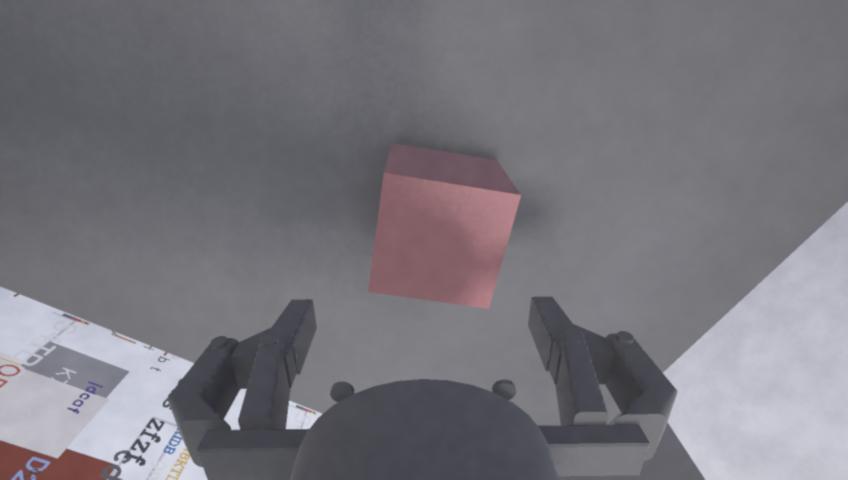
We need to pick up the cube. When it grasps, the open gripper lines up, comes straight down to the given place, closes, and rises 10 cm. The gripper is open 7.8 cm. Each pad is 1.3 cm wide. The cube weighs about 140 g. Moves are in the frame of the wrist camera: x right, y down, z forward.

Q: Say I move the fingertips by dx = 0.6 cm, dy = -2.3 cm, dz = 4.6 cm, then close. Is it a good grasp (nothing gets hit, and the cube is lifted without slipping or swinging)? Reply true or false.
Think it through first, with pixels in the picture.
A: Open fingertips: (352, 247) and (516, 245)
Their height above the table: 2.9 cm
Way in: clear.
The fingers overlap it by 2.5 cm from their tips.
Width at the pads: 5.5 cm
Once gripped, the pads press on it about 10° from head-on.
Weight: about 140 g
Center of mass: (437, 221), 1.3 cm horizontally from the middle of where it's gripped
The pads can hold that.
Answer: true
